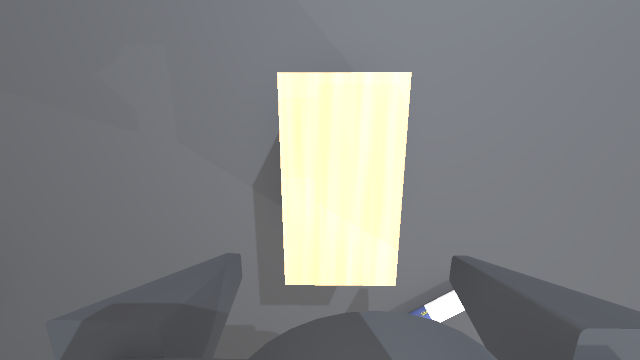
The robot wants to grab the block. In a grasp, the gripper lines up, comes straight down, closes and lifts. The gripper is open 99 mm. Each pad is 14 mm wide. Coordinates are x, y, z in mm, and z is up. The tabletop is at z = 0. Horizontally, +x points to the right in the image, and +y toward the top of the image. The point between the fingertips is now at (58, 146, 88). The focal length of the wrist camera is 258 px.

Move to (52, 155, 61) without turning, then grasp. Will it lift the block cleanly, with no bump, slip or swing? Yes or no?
Yes
